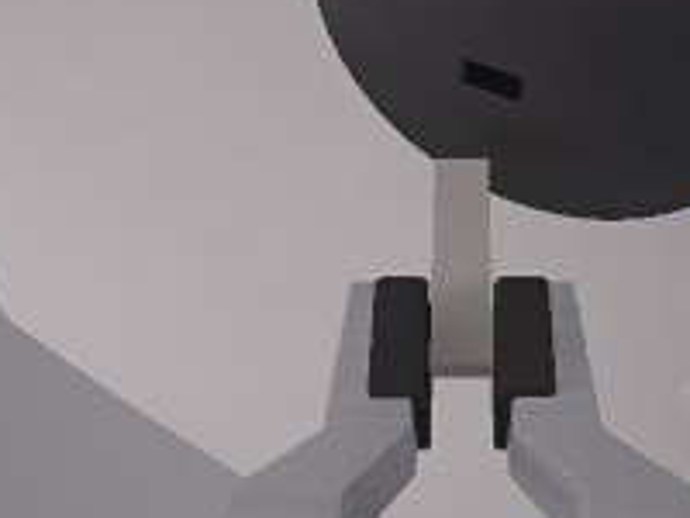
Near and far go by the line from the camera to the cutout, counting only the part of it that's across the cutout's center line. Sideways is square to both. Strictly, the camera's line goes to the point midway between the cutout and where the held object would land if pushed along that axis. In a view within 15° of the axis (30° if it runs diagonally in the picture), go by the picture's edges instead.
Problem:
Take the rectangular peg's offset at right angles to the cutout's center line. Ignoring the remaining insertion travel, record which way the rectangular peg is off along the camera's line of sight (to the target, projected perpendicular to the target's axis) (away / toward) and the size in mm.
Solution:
Away, 15.2 mm
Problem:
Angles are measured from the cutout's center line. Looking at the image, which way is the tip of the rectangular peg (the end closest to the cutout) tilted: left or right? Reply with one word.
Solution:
left
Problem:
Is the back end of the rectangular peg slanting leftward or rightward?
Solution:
It slants rightward.
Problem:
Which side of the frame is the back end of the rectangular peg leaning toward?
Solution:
Right
